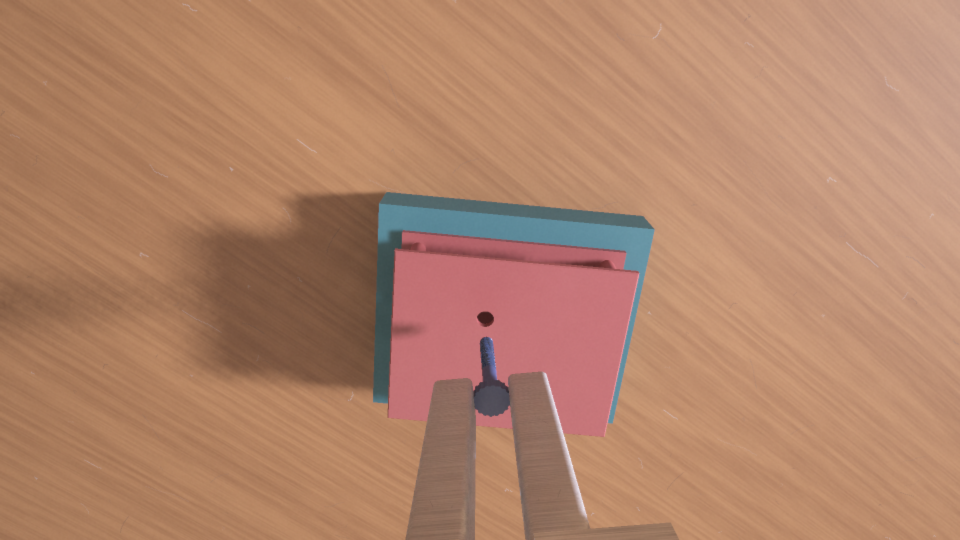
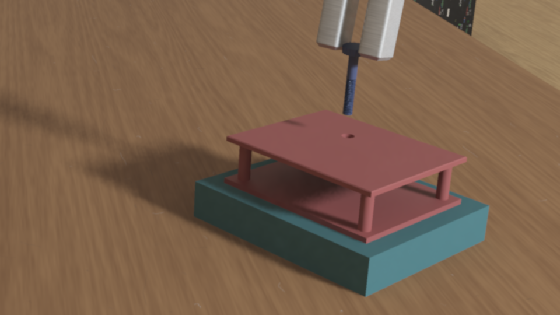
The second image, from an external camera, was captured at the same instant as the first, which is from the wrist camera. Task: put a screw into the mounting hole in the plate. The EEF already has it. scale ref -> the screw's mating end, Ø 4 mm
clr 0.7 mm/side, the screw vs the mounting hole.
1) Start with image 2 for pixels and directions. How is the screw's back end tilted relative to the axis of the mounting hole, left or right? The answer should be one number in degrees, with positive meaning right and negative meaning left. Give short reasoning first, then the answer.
Tip at (347, 113)
20 mm back along its center line: (352, 65)
If it were straight, that would be at (351, 64)
The difference has a component of 0.9 px right
At about 2.58 px/mm, that's 0.9 / 2.58 = 0.3 mm
Its back end leans asin(0.3 / 20) = 1° that way, so its tip points left
Final answer: 1

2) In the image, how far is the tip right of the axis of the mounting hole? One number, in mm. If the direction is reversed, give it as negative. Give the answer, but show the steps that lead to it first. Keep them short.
Tip at (347, 113), mounting hole at (348, 135)
Gap along the axis ≈ 9.9 mm
Pushed straight in, it lands at (345, 137)
Its miss has a component of 2.8 px left
Scale that way ≈ 2.51 px/mm
Offset = 2.8 / 2.51 = 1.1 mm
Final answer: -1.1

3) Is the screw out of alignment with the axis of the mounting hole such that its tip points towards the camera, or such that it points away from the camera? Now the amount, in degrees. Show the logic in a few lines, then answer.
Tip at (347, 113)
20 mm back along its center line: (352, 65)
If it were straight, that would be at (351, 64)
The difference has a component of 0.9 px towards the camera
At about 0.66 px/mm, that's 0.9 / 0.66 = 1.4 mm
Its back end leans asin(1.4 / 20) = 4° that way, so its tip points away from the camera
Final answer: away, 4°

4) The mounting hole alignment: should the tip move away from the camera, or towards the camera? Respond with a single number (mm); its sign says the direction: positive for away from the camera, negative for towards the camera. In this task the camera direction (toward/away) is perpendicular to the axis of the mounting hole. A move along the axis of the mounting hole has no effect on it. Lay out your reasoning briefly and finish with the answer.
Image 2: tip at (347, 113), mounting hole at (348, 135)
Image 1: tip at (486, 342), mounting hole at (485, 319)
Let g be the gap along the axis, d the offset away from image 2's camera, and s the offset to the right in image 2
s ≈ -1.1 mm
In image 2 it looks 8.7 mm out along the axis: 0.95 g + 0.32 d = 8.7
In image 1 it looks 6.7 mm out along the axis: 0.45 g - 0.75 d - 0.48 s = 6.7
Solving: g = 9.9 mm, d = -2.3 mm
Final answer: 2.3

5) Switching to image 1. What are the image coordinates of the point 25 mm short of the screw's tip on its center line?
(491, 393)

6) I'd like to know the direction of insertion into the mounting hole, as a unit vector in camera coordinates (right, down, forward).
[0.02, -0.37, 0.93]

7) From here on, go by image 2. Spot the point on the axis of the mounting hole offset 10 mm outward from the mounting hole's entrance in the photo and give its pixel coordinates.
(350, 112)

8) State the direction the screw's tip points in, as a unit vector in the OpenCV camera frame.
[-0.08, 0.91, 0.41]

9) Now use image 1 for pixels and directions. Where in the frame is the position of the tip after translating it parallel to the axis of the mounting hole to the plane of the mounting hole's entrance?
(486, 326)
